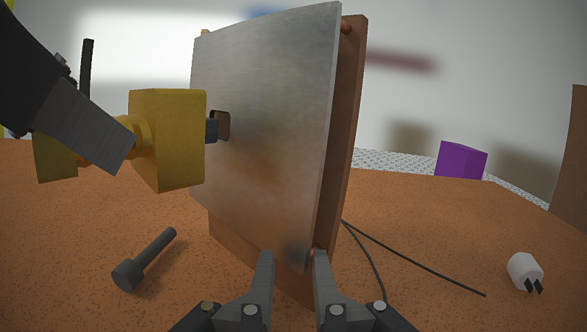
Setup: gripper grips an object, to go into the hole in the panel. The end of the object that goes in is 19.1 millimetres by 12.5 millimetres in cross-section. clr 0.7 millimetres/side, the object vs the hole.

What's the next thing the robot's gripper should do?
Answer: Move the object 1.9 mm toward the top of the picture. Then slide it straight in.
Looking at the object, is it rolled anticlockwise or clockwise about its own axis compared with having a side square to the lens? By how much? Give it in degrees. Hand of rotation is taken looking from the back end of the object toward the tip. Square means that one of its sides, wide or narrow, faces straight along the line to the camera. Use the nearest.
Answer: Clockwise, 10°
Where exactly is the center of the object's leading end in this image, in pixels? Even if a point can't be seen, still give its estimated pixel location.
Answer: (209, 128)
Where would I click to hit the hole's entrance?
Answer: (218, 124)
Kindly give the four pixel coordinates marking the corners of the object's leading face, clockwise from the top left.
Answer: (201, 116), (218, 119), (217, 142), (200, 137)
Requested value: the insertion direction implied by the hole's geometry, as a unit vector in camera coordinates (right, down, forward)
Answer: [0.65, -0.14, 0.75]
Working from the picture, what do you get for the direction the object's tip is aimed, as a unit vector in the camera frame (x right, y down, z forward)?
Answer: [0.63, -0.15, 0.76]
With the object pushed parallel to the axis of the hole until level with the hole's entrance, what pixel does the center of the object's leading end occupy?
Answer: (218, 128)
